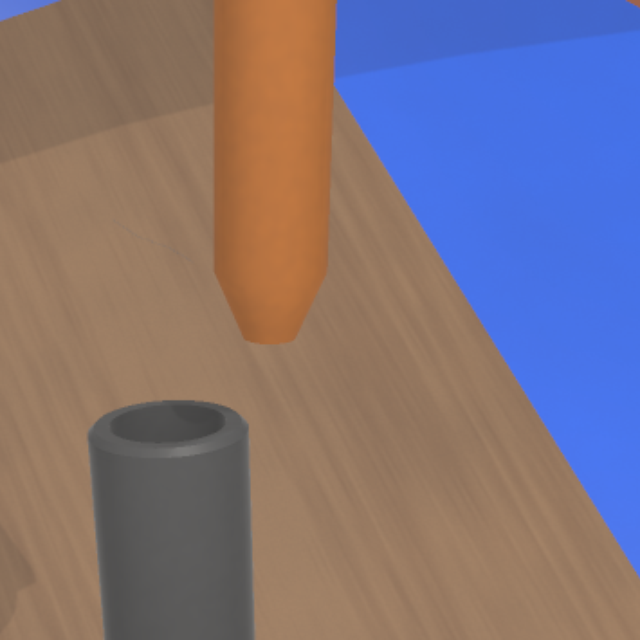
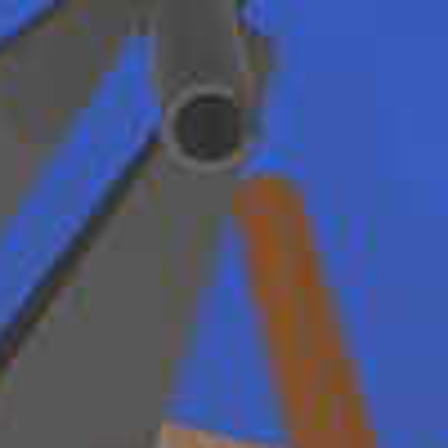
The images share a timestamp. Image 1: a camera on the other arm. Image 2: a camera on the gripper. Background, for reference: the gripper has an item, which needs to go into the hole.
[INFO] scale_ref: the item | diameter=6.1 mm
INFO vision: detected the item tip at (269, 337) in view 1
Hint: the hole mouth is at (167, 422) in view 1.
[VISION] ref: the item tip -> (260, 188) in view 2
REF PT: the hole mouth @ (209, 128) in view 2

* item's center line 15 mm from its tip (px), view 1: (274, 46)
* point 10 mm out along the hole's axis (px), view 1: (157, 246)
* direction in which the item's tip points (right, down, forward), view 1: [0.01, 0.91, 0.41]
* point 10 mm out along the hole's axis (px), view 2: (215, 170)
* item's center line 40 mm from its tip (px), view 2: (322, 415)
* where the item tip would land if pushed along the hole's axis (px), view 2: (256, 167)
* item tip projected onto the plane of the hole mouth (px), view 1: (271, 420)
